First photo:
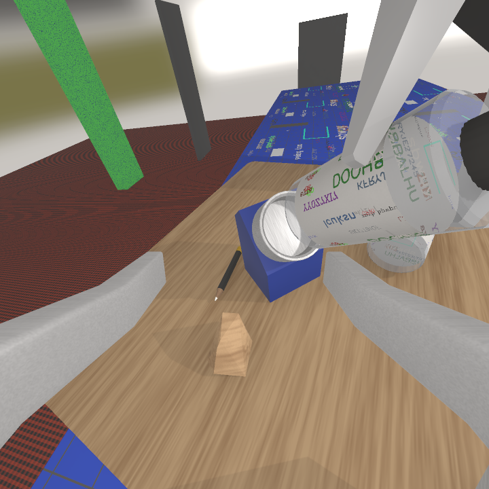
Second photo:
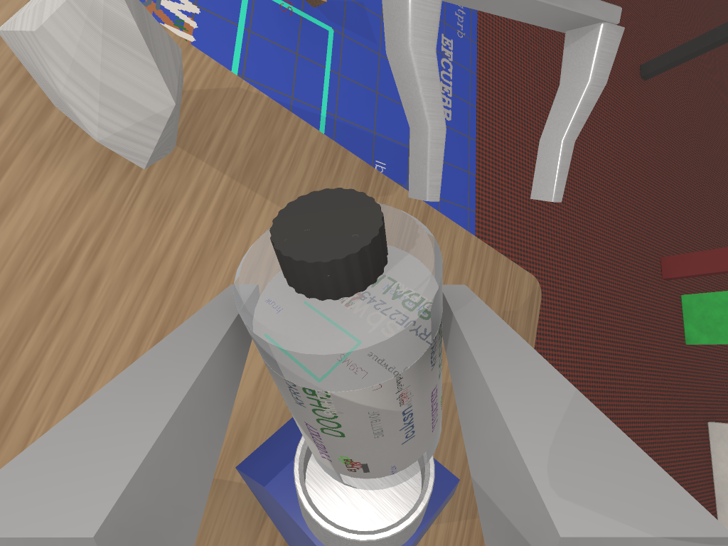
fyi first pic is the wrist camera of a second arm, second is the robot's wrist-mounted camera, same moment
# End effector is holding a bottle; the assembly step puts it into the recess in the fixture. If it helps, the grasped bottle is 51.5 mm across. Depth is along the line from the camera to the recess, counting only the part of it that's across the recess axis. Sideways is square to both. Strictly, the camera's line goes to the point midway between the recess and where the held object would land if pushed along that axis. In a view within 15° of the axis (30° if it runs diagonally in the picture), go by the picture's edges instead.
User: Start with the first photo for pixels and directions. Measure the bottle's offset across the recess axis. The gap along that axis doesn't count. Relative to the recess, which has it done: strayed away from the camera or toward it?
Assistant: toward
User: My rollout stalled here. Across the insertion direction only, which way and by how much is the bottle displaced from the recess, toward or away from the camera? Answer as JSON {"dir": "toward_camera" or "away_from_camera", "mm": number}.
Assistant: {"dir": "toward_camera", "mm": 1.5}
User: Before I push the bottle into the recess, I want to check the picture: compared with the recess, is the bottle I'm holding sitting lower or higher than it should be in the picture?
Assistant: higher
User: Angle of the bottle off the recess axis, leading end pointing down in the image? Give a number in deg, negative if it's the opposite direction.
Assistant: -4
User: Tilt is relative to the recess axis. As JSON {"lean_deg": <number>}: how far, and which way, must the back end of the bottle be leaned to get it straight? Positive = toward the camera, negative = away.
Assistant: {"lean_deg": 8}
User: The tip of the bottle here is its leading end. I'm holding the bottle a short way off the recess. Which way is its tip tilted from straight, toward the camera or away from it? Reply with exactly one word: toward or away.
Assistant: toward
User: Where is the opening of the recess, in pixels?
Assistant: (293, 225)
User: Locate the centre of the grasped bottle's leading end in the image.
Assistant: (314, 212)
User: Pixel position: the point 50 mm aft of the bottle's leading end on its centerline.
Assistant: (380, 189)
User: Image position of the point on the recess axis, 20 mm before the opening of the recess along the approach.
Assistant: (305, 219)
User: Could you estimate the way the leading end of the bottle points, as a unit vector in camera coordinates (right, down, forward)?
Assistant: [-0.39, 0.10, 0.92]
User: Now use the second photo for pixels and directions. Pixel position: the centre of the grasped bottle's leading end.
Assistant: (373, 420)
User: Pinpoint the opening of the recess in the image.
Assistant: (364, 461)
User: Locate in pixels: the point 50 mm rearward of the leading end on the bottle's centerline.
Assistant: (356, 346)
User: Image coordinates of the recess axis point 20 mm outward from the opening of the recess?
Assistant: (365, 440)
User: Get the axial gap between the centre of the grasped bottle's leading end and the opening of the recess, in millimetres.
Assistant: 36.8 mm
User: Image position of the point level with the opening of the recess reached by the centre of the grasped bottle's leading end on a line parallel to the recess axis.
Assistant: (370, 462)
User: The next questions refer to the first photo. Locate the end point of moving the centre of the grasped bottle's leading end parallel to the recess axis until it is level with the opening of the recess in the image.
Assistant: (291, 223)
